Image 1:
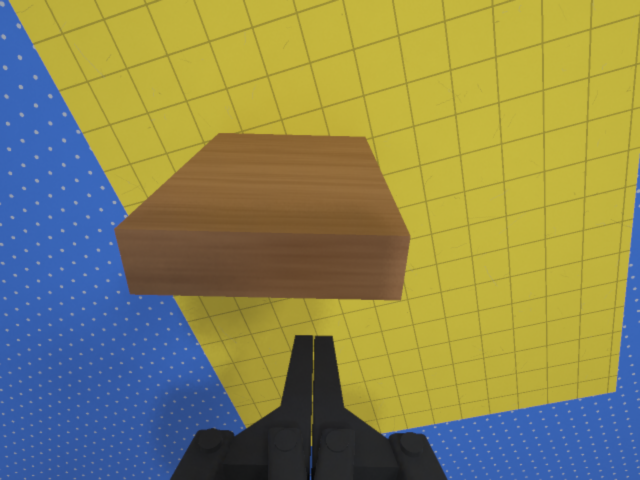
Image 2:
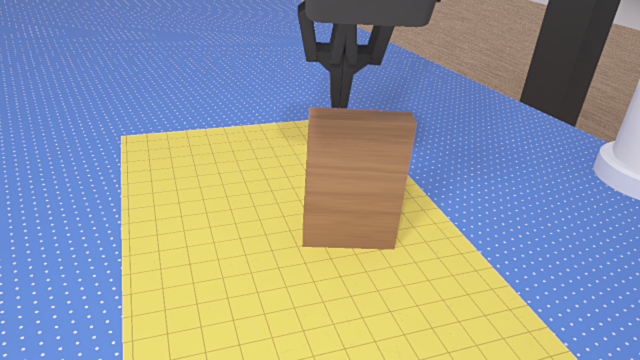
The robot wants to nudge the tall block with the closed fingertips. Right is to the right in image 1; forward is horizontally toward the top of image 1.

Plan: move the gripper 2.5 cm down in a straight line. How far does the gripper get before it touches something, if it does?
All the way
